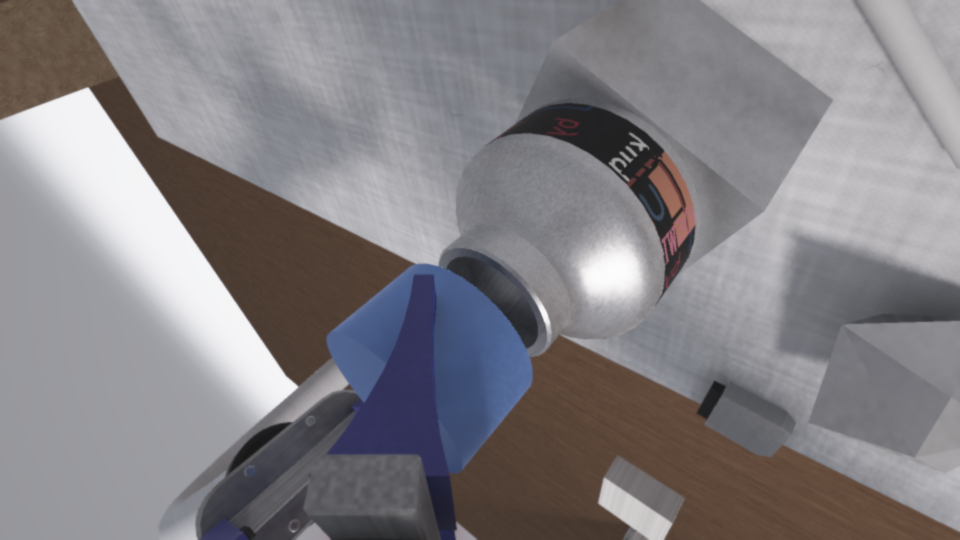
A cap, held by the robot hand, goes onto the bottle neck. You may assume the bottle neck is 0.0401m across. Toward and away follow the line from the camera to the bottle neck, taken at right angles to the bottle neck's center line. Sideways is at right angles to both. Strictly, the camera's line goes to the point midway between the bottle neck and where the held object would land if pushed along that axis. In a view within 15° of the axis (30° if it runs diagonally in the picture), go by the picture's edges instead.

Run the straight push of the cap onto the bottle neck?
Yes. It's lined up and straight, so guide it straight on.

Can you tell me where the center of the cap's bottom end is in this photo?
(464, 331)

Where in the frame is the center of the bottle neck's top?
(489, 304)

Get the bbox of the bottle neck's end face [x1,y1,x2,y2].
[438, 247, 546, 356]

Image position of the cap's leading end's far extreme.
(442, 352)

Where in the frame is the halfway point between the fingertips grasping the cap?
(434, 351)

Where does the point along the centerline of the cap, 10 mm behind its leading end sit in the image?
(439, 356)

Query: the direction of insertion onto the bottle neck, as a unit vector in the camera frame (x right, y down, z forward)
[0.63, -0.58, 0.52]

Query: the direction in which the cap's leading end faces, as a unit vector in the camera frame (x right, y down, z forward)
[0.63, -0.58, 0.51]

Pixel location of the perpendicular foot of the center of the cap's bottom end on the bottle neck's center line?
(463, 330)

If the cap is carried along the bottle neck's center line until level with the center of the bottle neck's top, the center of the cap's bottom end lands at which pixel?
(490, 305)

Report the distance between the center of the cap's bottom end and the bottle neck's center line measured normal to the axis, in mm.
0.3 mm
